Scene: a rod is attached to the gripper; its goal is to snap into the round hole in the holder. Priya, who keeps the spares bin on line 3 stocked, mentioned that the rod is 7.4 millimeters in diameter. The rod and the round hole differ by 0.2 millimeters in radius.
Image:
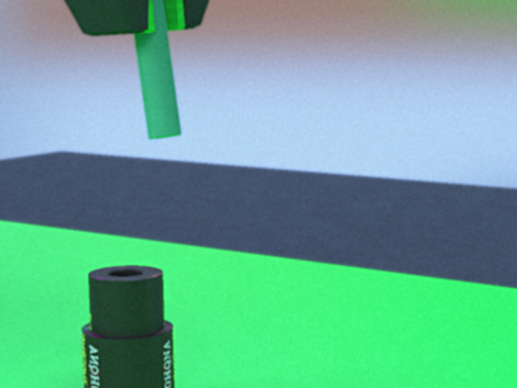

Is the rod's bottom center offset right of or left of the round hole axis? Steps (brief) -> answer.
Bottom at [165, 136], round hole at [125, 272]
Gap along the axis ≈ 31.9 mm
Pushed straight in, it lands at [168, 279]
Its miss has a component of 42.8 px right
Scale that way ≈ 4.44 px/mm
Offset = 42.8 / 4.44 = 9.6 mm
Answer: Right
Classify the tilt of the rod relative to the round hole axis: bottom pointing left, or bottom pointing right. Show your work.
Bottom at [165, 136]
20 mm back along its center line: [152, 45]
If it were straight, that would be at [162, 44]
The difference has a component of 10.1 px left
At about 4.63 px/mm, that's 10.1 / 4.63 = 2.2 mm
Its rear end leans asin(2.2 / 20) = 6° that way, so its bottom points right
Answer: Right
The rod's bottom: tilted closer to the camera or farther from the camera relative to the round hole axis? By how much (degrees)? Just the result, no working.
10 degrees closer
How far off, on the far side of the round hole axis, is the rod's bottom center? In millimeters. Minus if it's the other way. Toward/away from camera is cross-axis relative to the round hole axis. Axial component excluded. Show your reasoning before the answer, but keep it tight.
Bottom at [165, 136], round hole at [125, 272]
Gap along the axis ≈ 31.9 mm
Pushed straight in, it lands at [168, 279]
Its miss has a component of 7.7 px closer to the camera
Scale that way ≈ 0.95 px/mm
Offset = 7.7 / 0.95 = 8.1 mm
Answer: -8.1
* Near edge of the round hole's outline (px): [125, 276]
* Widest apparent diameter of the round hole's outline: 34 px
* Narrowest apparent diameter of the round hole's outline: 7 px
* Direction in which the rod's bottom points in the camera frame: [0.14, 0.99, 0.04]
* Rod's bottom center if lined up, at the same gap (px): [121, 134]
